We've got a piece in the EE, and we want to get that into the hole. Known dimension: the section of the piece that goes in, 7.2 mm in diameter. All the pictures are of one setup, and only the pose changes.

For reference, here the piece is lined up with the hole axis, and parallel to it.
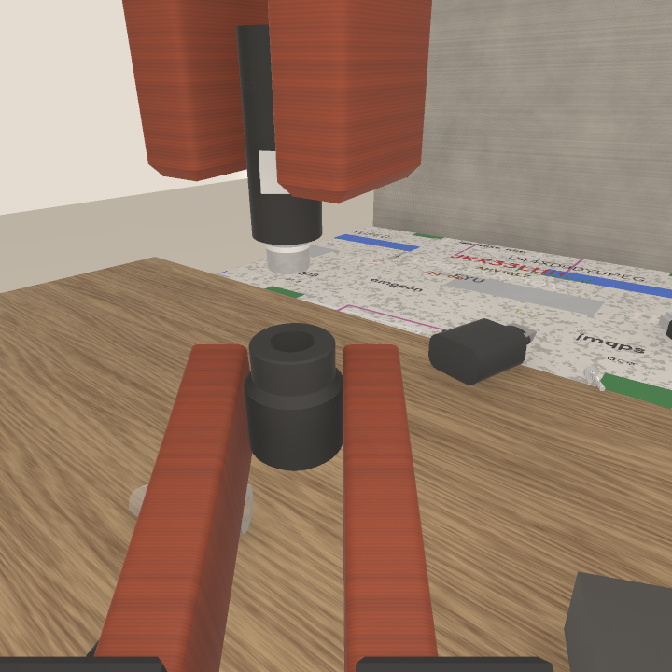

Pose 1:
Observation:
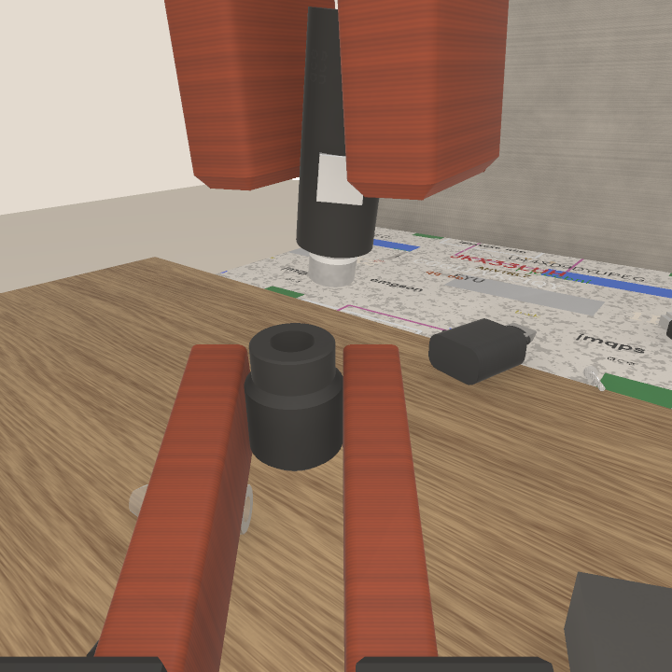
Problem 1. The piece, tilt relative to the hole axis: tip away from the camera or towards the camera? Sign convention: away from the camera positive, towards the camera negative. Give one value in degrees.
4
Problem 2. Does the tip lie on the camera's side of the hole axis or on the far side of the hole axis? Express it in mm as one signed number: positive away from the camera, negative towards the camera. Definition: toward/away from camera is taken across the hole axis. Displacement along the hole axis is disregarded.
-8.6
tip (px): (331, 277)
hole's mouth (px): (292, 341)

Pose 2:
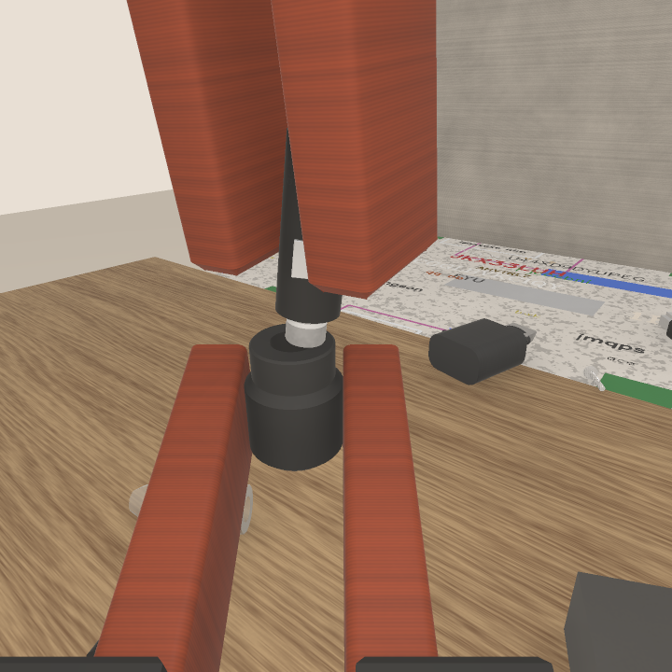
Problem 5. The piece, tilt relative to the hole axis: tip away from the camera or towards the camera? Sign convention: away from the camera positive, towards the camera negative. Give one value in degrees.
-1
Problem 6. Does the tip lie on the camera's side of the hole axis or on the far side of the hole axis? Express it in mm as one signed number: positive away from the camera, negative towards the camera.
-0.4
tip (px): (305, 338)
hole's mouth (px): (292, 341)

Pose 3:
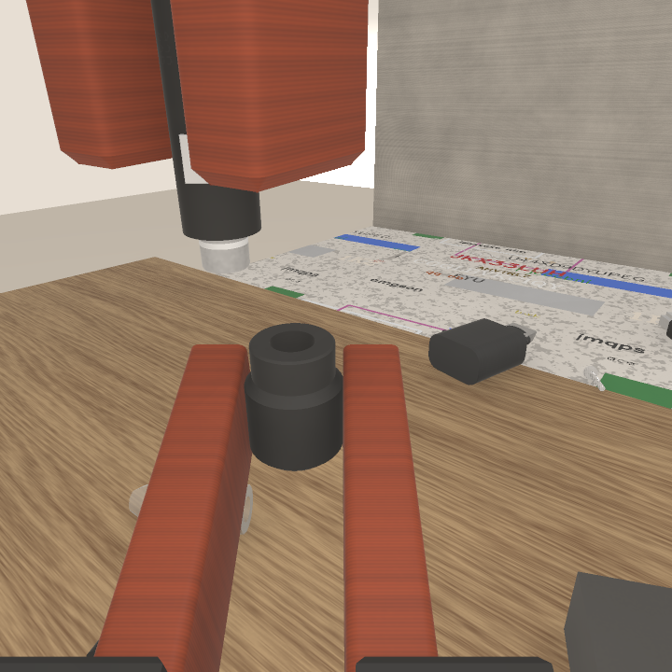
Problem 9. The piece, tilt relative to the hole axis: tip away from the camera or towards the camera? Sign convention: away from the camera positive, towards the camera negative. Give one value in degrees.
0
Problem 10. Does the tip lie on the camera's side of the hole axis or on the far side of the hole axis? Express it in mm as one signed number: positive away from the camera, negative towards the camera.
-6.5
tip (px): (226, 265)
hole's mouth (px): (292, 341)

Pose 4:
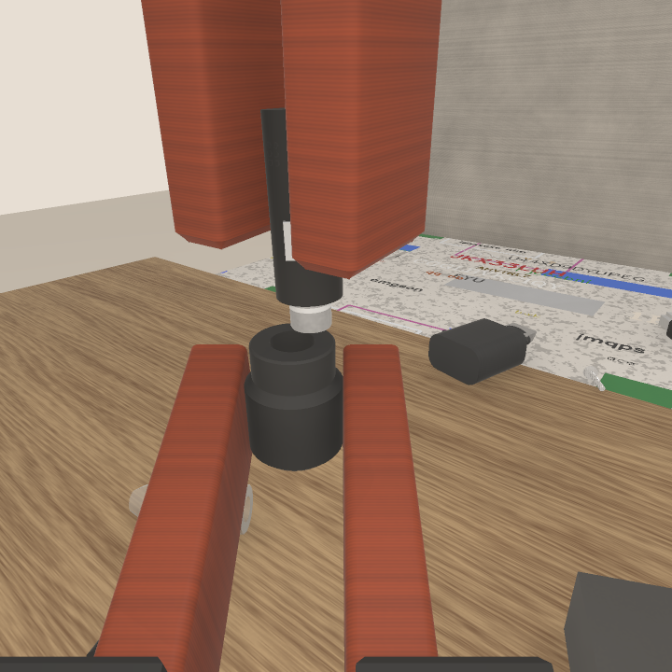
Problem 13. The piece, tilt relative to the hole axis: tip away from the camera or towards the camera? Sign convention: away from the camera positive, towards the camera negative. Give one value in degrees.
-3
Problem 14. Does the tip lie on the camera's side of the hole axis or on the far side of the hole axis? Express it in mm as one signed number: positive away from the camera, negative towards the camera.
-1.5
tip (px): (311, 325)
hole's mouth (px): (292, 341)
